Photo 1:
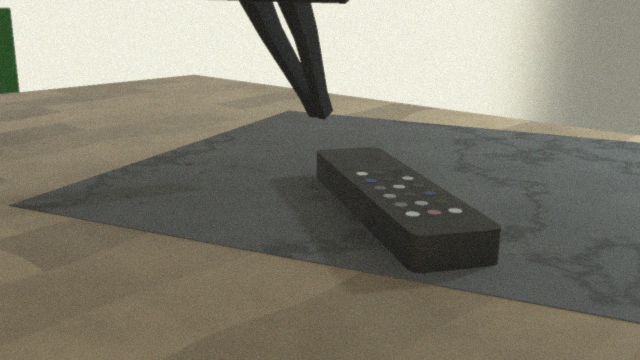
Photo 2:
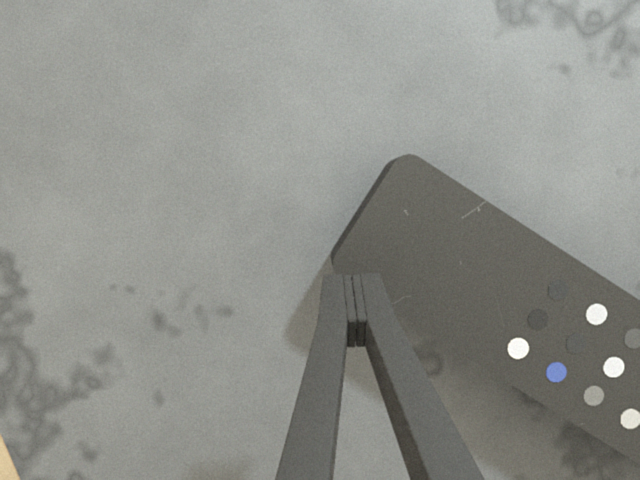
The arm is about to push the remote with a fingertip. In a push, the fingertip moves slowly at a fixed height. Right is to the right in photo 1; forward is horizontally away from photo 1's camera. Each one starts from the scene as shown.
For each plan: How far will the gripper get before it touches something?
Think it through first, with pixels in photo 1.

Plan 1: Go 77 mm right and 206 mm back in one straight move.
Path of the gripper's tip: (321, 113) to (514, 206)
Height above the table: 46 mm to 46 mm
Nothing is in the way.
Answer: All the way

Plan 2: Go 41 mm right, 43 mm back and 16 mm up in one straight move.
Path of the gripper's tip: (321, 113) to (385, 101)
Height above the table: 46 mm to 62 mm
Nothing is in the way.
Answer: All the way

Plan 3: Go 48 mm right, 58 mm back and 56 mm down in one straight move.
Path of the gripper's tip: (321, 113) to (394, 216)
Height above the table: 46 mm to -9 mm
After 42 mm, a finger hits the remote at (344, 161).
Answer: About 42 mm

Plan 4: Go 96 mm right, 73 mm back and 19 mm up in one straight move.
Path of the gripper's tip: (321, 113) to (484, 105)
Height above the table: 46 mm to 65 mm
Nothing is in the way.
Answer: All the way
